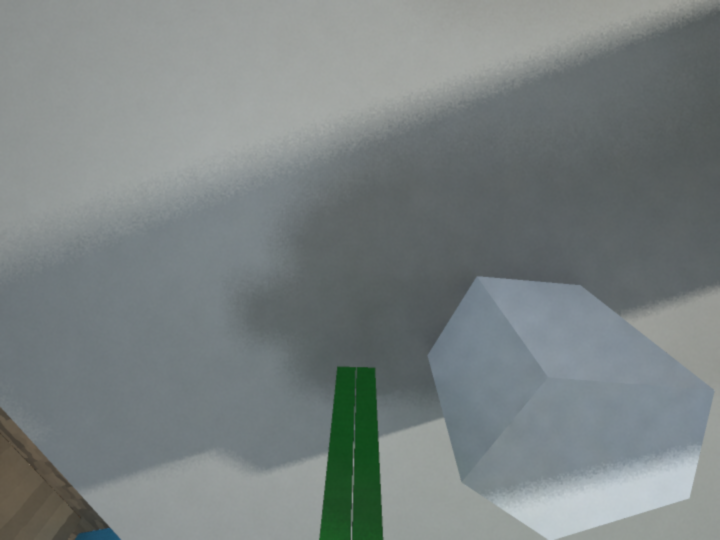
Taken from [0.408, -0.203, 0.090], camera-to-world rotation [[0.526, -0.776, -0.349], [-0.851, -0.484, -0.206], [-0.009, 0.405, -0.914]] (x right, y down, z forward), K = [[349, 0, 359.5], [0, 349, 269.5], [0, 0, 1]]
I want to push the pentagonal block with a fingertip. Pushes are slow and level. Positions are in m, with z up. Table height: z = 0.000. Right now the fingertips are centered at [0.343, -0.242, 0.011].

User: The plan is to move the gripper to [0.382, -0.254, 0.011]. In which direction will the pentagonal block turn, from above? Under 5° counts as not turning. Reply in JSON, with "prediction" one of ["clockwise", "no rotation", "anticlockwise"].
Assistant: {"prediction": "clockwise"}

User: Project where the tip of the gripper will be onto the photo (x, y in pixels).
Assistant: [473, 322]

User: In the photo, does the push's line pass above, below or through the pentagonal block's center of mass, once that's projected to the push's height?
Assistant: Above it

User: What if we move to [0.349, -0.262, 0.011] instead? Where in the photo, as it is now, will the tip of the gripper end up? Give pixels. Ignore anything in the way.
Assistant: [425, 412]

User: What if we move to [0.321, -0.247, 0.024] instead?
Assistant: [329, 488]
